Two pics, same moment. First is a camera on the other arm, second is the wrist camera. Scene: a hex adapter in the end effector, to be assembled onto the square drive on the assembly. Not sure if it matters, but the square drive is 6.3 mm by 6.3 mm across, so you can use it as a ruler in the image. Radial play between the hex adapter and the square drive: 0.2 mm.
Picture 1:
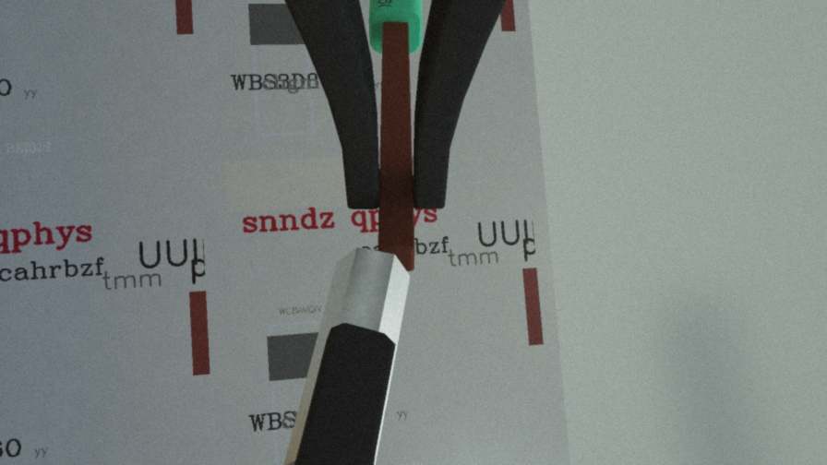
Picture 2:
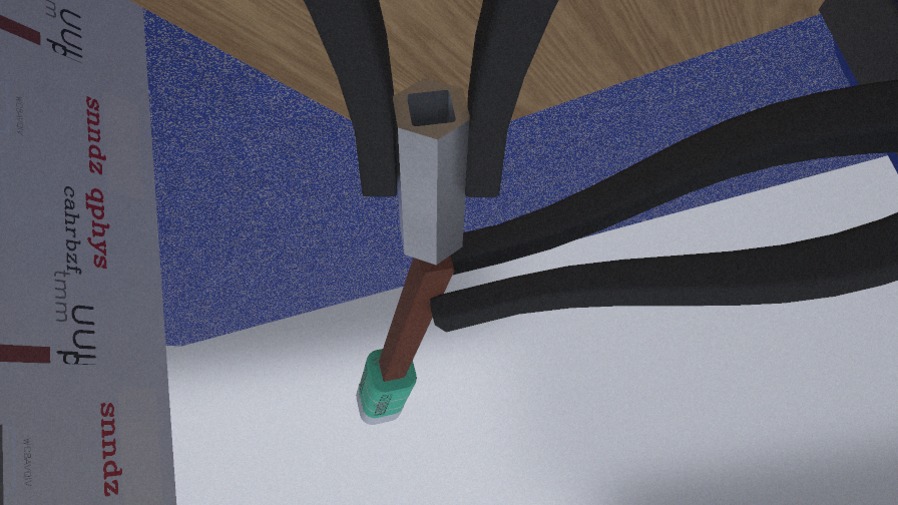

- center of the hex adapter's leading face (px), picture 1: x=373, y=267
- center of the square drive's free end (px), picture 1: x=396, y=261
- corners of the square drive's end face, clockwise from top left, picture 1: x=380, y=251, x=411, y=251, x=411, y=271, x=381, y=271
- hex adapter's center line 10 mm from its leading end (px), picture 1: x=362, y=317
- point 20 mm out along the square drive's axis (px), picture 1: x=396, y=357
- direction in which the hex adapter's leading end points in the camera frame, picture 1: [0.15, -0.78, 0.60]
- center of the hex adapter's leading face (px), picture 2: x=430, y=237
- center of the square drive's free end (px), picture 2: x=435, y=258
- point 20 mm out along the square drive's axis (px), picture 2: x=454, y=210
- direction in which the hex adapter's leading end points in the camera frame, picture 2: [-0.02, 0.53, 0.85]
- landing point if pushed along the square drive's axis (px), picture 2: x=429, y=240
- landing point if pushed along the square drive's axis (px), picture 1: x=374, y=262

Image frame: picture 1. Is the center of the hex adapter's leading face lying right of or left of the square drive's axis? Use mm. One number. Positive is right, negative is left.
-3.9

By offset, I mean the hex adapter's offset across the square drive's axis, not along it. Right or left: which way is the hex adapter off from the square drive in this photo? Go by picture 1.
It's off to the left.

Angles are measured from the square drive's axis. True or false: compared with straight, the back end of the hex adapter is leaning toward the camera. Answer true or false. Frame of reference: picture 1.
false

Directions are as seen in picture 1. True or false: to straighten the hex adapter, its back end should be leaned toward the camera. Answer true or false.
true

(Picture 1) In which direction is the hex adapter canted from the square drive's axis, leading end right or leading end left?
right

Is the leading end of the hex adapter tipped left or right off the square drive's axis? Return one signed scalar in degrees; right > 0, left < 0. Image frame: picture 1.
9

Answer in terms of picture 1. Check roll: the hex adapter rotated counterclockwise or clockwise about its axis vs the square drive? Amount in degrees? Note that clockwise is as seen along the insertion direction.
6 deg clockwise

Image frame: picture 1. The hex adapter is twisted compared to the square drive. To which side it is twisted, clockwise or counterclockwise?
Clockwise

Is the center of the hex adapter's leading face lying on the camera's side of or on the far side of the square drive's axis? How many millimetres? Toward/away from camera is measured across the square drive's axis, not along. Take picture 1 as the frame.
0.2 mm to the far side
